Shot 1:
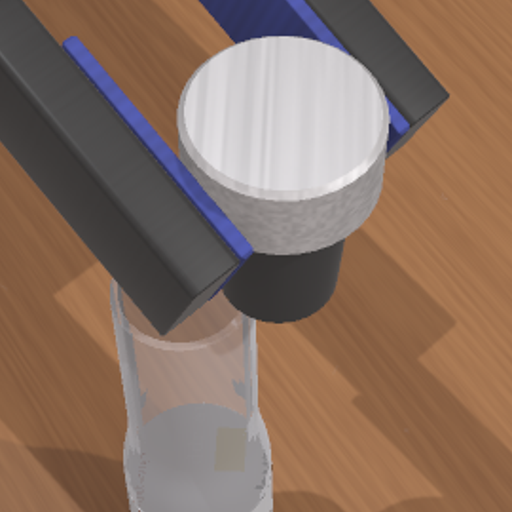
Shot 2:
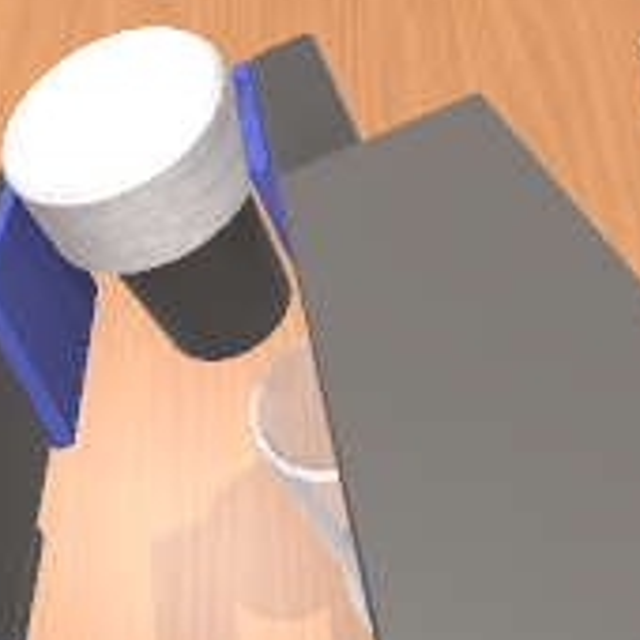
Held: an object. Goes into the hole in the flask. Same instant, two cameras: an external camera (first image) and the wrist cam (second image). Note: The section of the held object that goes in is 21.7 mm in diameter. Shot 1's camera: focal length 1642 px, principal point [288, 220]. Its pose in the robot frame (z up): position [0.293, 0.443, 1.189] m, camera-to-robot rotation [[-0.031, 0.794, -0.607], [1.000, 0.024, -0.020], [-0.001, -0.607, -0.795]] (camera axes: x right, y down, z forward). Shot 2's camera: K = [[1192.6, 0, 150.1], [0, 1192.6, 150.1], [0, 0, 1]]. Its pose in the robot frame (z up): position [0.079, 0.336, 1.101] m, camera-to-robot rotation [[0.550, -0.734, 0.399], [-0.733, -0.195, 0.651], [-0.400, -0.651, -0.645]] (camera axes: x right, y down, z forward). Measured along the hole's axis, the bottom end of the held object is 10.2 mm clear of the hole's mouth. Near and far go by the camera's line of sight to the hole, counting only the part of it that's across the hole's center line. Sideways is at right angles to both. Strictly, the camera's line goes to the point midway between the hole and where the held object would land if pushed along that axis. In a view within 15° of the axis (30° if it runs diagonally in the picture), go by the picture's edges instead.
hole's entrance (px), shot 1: [182, 288]
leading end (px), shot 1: [278, 272]
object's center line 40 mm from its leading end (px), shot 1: [283, 115]
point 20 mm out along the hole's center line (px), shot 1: [175, 215]
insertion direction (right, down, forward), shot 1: [0.00, 0.61, 0.79]
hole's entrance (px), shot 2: [331, 398]
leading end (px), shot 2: [227, 304]
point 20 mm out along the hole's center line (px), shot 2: [284, 318]
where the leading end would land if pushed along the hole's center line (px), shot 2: [251, 343]
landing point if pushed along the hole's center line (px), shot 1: [278, 308]
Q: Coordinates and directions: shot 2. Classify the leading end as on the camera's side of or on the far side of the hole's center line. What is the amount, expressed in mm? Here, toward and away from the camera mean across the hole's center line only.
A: far side, 15.9 mm
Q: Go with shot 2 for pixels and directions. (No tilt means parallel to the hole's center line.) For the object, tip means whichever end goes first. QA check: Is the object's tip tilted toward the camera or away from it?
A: The tip is tilted 2° toward the camera.
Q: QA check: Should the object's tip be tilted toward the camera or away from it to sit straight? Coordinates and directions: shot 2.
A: The tip should be tilted 2° away from the camera.
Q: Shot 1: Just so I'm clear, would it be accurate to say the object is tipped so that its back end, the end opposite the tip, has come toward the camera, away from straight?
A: Yes
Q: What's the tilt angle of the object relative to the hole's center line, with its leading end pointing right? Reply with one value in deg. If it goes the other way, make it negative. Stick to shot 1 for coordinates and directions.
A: -1
